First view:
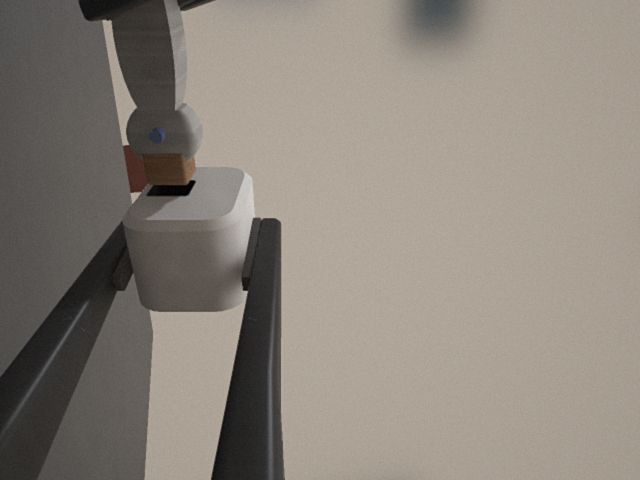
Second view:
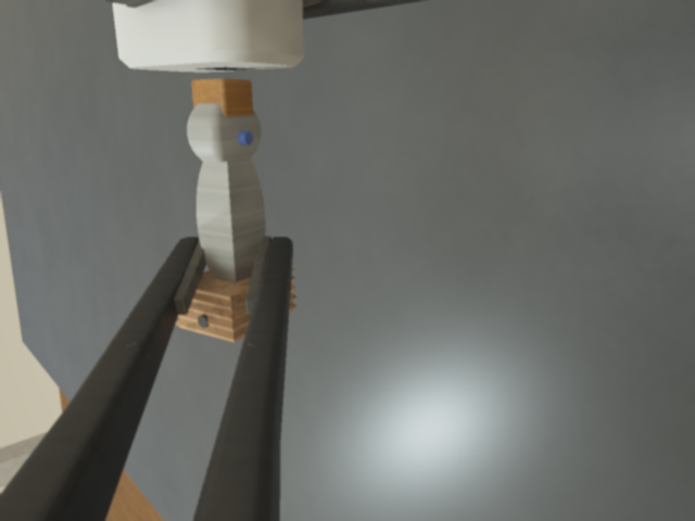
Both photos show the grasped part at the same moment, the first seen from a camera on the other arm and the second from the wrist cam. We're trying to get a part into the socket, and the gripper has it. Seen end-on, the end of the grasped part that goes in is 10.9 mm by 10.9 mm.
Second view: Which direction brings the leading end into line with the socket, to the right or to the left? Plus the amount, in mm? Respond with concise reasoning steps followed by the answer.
Leading end at (221, 79), socket at (225, 68)
Gap along the axis ≈ 2.5 mm
Pushed straight in, it lands at (221, 69)
Its miss has a component of 4.9 px to the left
Scale that way ≈ 4.19 px/mm
Offset = 4.9 / 4.19 = 1.2 mm
So: Right, 1.2 mm
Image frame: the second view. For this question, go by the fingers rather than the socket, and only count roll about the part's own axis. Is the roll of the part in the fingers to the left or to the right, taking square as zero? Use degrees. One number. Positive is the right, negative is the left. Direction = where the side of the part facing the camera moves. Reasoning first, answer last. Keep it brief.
Across its leading end, its midline runs from (206, 80) to (237, 79)
Square in the fingers, that would run from (200, 80) to (242, 79)
So it's rolled about 29° to the left
So: -29
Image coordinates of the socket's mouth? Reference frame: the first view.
(171, 188)
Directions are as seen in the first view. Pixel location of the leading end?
(172, 177)
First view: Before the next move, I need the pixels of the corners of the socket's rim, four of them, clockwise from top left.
(156, 180), (197, 180), (187, 196), (144, 196)
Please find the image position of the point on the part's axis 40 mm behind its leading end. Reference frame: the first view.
(147, 17)
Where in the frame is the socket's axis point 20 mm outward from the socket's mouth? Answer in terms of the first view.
(160, 115)
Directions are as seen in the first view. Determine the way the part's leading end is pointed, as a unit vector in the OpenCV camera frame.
[0.00, 0.87, 0.49]
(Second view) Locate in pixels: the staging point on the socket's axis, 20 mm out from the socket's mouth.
(231, 152)
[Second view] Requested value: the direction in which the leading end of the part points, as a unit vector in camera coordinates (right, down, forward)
[-0.01, -0.96, -0.28]
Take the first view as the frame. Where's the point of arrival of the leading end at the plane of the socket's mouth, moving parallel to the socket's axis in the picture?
(173, 185)
